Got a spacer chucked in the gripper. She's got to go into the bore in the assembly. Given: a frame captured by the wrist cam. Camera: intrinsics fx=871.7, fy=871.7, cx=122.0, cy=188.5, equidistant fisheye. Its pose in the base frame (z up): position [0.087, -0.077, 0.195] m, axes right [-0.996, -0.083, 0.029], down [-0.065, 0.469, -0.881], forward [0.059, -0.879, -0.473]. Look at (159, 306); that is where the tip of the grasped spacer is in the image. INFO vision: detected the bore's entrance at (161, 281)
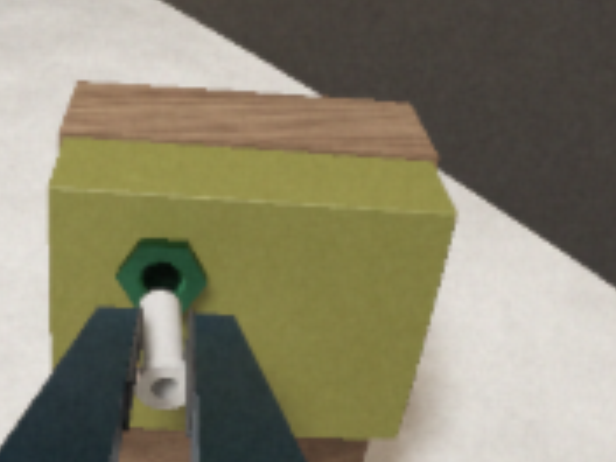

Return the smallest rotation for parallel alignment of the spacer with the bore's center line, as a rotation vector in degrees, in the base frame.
[3, 0, -5]

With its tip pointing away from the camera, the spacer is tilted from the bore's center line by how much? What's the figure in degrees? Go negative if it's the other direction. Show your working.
If it were straight, the spacer would be seen about 36° from end-on
It's seen about 39° from end-on
Its rear end leans 39 - 36 = 3° farther from the camera, so its tip points closer to the camera
Answer: -3

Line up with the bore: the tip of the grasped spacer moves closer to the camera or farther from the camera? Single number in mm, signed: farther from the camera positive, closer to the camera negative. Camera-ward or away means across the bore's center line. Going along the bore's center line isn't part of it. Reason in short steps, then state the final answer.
Tip at (159, 306), bore at (161, 281)
Gap along the axis ≈ 11.6 mm
Pushed straight in, it lands at (162, 269)
Its miss has a component of 11.8 px closer to the camera
Scale that way ≈ 4.57 px/mm
Offset = 11.8 / 4.57 = 2.6 mm
Answer: 2.6

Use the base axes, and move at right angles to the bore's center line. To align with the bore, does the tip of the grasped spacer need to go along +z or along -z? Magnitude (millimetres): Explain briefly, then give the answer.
Move right ≈ 0.0 mm, along [-1.00, 0.00, -0.01]
Move farther from the camera ≈ 2.6 mm, along [0.01, 0.00, -1.00]
z: 0.0 × -0.01 + 2.6 × -1.0 = -2.6 mm
Answer: 2.6 mm -z

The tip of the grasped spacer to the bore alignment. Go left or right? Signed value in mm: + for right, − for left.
0.0

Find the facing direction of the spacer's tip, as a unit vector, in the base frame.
[0.10, -0.99, 0.06]

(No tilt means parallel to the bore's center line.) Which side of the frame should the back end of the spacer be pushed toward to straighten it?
Left

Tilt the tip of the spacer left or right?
Right
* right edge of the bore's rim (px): (181, 282)
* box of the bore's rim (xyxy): [142, 264, 181, 297]
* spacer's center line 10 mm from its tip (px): (162, 346)
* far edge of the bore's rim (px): (160, 297)
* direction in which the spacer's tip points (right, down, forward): [-0.01, -0.52, 0.85]
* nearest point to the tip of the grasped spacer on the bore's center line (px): (158, 319)
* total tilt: 6°
